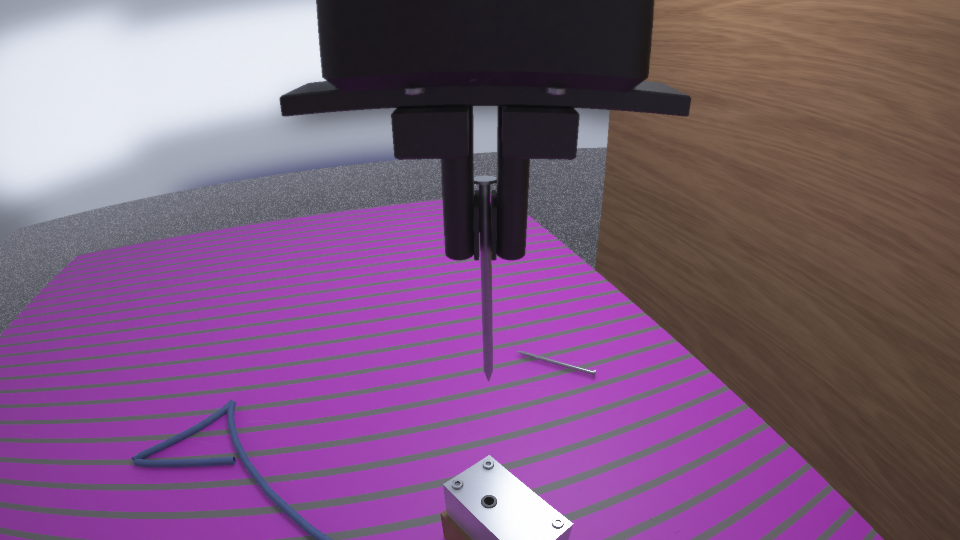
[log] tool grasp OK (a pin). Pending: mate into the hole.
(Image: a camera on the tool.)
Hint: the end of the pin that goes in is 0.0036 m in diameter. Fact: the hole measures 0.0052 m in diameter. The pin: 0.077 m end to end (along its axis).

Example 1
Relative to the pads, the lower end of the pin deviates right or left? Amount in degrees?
right, 1.1°
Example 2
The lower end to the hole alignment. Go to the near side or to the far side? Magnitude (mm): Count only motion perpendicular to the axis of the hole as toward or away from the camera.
near side, 0.6 mm
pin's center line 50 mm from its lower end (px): (486,260)
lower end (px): (488,380)
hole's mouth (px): (489,500)
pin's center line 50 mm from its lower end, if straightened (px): (489,262)
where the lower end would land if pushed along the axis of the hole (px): (487,499)
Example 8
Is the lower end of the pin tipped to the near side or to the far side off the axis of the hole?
near side
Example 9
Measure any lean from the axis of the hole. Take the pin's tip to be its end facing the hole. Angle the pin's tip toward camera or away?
away
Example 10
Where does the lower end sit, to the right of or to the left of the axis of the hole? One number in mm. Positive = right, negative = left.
-0.7
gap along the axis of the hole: 82.9 mm
